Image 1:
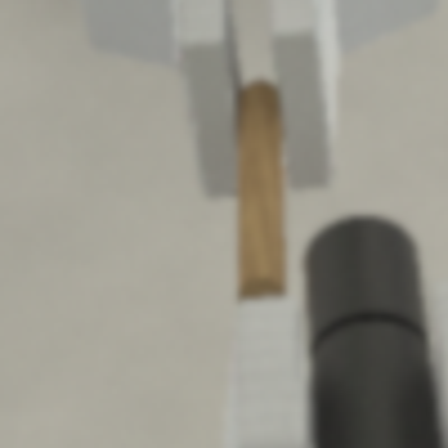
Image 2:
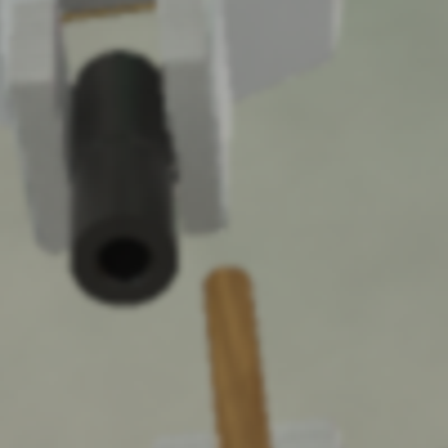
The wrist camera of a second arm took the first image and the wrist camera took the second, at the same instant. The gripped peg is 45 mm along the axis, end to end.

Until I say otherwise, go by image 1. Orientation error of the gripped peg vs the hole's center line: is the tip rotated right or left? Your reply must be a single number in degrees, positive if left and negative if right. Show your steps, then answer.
Tip at [261, 298]
30 mm back along its center line: [260, 158]
If it were straight, that would be at [258, 136]
The difference has a component of 0.7 px right
At about 8.12 px/mm, that's 0.7 / 8.12 = 0.1 mm
Its tail end leans asin(0.1 / 30) = 0° that way
Answer: 0

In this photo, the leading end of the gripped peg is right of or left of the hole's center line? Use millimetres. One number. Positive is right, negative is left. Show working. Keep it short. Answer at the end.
Tip at [261, 298], hole at [361, 260]
Gap along the axis ≈ 0.4 mm
Pushed straight in, it lands at [262, 301]
Its miss has a component of 101.1 px left
Scale that way ≈ 9.3 px/mm
Offset = 101.1 / 9.3 = 10.9 mm
Answer: -10.9

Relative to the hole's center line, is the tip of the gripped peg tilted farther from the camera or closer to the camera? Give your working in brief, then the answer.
Tip at [261, 298]
30 mm back along its center line: [260, 158]
If it were straight, that would be at [258, 136]
The difference has a component of 21.5 px farther from the camera
At about 6.7 px/mm, that's 21.5 / 6.7 = 3.2 mm
Its tail end leans asin(3.2 / 30) = 6° that way, so its tip points closer to the camera
Answer: Closer

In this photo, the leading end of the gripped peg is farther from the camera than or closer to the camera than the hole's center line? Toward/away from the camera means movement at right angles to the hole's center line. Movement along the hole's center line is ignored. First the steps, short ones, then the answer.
Image 1: tip at [261, 298], hole at [361, 260]
Image 2: tip at [227, 284], hole at [124, 262]
Let g be the gap along the axis, d the offset away from image 1's camera, and s the offset to the right in image 1
s ≈ -10.9 mm
In image 1 it looks -3.0 mm out along the axis: 0.65 g - 0.76 d - 0.04 s = -3.0
In image 2 it looks 2.8 mm out along the axis: 0.57 g + 0.81 d + 0.13 s = 2.8
Solving: g = 0.4 mm, d = 4.9 mm
Answer: Farther
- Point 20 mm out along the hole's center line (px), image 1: [350, 148]
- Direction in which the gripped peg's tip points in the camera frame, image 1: [0.01, 0.65, -0.76]
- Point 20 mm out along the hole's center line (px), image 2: [127, 376]
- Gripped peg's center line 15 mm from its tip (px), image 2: [237, 380]
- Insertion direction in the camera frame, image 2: [-0.02, -0.72, 0.69]
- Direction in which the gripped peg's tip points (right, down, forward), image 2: [-0.03, -0.79, 0.61]
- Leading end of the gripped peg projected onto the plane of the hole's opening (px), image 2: [227, 282]

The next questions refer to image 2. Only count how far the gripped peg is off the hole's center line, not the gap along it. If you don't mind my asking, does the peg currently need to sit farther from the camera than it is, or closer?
closer

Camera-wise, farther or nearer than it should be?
Farther

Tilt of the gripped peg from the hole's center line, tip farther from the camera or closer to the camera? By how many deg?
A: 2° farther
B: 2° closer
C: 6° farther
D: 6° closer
D
